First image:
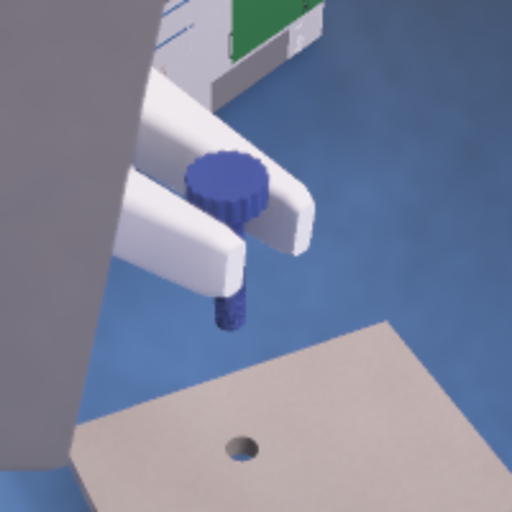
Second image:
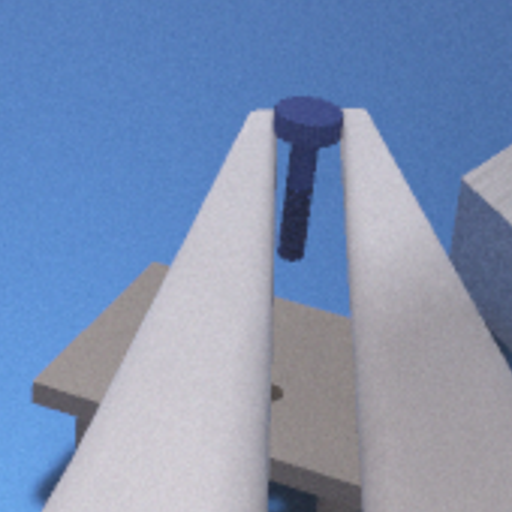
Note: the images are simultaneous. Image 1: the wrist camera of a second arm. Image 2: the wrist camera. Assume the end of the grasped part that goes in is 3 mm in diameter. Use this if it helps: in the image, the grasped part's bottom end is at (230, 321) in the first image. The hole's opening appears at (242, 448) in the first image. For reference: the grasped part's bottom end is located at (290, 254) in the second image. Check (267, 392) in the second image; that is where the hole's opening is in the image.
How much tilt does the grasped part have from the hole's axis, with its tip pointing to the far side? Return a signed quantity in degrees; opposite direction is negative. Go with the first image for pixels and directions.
+1
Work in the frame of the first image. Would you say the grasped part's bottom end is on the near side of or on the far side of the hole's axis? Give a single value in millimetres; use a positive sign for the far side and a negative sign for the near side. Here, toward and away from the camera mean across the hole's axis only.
0.0
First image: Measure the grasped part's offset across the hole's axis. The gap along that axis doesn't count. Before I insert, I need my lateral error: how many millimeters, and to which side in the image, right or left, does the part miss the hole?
1.3 mm, left
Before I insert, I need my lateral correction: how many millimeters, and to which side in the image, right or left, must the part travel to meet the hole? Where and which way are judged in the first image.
1.3 mm, right
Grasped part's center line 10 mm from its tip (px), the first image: (228, 240)
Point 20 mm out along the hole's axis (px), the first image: (244, 309)
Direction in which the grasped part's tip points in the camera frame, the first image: [0.02, 0.67, 0.74]
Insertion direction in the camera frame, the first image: [0.00, 0.68, 0.73]
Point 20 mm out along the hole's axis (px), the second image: (283, 238)
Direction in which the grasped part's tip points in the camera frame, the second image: [-0.13, 0.90, 0.41]
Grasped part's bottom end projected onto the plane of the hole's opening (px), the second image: (275, 398)
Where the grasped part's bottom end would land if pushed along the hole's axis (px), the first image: (229, 449)
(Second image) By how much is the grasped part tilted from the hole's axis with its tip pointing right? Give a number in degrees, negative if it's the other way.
-1
